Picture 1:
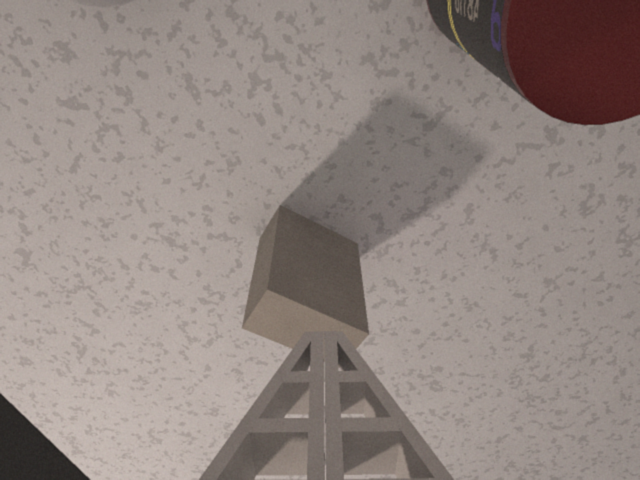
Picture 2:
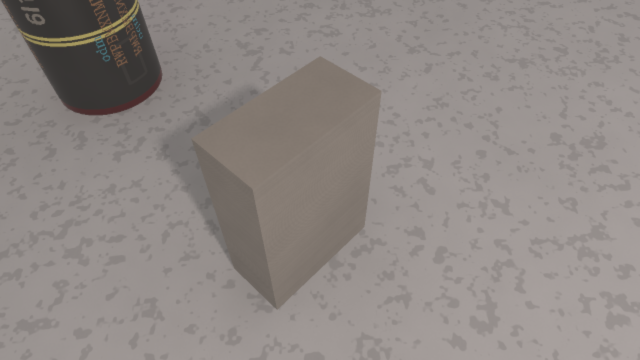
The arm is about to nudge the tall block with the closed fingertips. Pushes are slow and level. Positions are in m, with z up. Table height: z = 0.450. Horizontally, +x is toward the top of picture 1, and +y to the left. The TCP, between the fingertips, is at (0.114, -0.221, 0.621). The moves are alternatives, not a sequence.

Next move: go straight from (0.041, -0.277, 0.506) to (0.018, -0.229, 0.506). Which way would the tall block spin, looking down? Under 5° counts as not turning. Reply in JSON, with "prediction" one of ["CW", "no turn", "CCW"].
{"prediction": "CW"}

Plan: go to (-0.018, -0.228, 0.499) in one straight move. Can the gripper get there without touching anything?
No
